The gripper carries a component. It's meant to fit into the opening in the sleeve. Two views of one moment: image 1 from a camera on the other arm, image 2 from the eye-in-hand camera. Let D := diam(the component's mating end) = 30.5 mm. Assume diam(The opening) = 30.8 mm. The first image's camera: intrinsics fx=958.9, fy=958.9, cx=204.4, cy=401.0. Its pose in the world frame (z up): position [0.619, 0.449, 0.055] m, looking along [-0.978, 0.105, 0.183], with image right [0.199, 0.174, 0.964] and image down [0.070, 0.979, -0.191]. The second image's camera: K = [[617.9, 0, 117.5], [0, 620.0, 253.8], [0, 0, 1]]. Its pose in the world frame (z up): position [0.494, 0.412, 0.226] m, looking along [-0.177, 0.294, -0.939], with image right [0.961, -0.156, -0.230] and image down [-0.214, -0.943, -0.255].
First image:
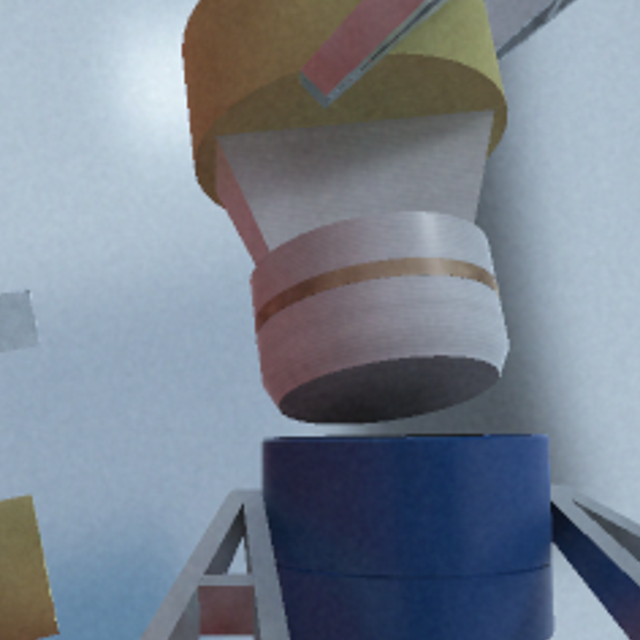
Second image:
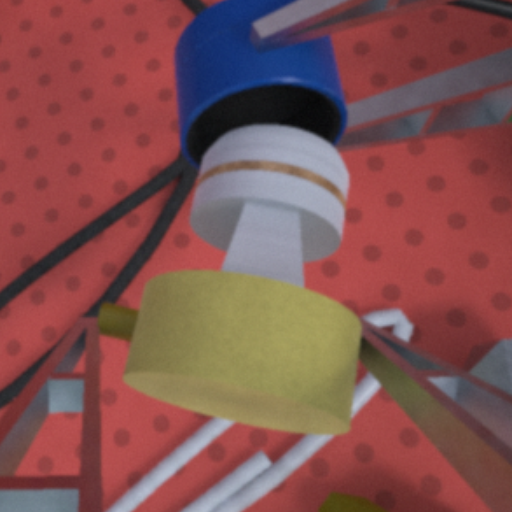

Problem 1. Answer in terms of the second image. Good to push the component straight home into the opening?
No. Swing the component's rear end 15.9° right, pivoting on its leading end. Move the component 2.0 mm left and 2.6 mm toward the camera. Then slide it straight in.
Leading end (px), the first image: (387, 393)
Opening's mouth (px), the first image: (400, 435)
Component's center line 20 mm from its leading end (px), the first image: (363, 247)
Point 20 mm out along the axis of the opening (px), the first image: (397, 278)
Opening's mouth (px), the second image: (262, 136)
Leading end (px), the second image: (275, 162)
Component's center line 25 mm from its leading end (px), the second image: (255, 269)
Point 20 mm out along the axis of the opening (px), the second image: (273, 218)
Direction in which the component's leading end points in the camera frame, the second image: [0.24, -0.91, 0.34]
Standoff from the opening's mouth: 5.2 mm
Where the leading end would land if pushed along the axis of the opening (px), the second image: (272, 141)
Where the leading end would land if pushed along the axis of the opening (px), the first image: (388, 436)
